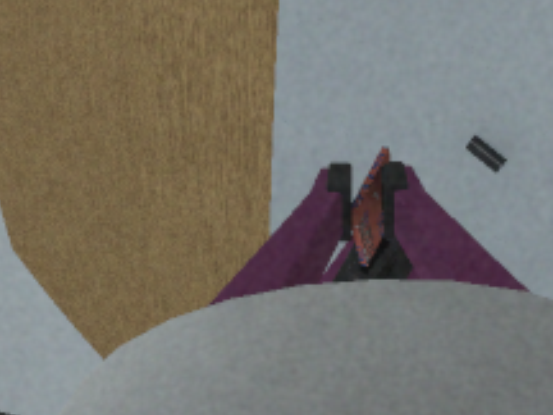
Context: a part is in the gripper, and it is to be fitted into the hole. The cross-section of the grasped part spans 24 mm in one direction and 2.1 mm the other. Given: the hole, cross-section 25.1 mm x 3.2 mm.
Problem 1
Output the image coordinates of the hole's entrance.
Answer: (384, 242)

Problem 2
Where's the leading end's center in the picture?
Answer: (379, 235)

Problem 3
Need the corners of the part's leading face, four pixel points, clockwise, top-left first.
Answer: (391, 204), (397, 206), (367, 267), (361, 265)

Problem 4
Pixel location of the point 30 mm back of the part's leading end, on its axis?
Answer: (369, 182)

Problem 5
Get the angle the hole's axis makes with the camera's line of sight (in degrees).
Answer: 26 deg

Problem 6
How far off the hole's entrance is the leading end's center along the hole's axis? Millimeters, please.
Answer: 9.0 mm

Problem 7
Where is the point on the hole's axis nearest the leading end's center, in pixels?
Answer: (383, 230)

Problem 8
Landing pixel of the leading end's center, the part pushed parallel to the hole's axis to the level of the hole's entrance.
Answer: (380, 247)

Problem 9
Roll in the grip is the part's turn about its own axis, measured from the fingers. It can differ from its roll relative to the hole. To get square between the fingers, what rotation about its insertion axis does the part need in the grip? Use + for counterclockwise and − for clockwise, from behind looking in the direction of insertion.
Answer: 25°

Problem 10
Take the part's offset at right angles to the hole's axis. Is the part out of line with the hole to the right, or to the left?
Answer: left

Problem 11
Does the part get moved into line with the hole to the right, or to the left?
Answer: right

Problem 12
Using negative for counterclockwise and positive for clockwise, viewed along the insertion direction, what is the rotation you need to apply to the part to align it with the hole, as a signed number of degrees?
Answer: +11°

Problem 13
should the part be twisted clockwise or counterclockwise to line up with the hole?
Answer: clockwise

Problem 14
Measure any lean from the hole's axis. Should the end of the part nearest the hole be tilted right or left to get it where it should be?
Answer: left

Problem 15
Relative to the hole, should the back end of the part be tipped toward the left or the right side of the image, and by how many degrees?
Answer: Toward the right side, 3 degrees

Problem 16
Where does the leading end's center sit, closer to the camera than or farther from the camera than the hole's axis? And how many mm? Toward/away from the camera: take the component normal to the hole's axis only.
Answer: closer, 1.6 mm

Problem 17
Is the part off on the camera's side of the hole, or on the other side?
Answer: the camera's side
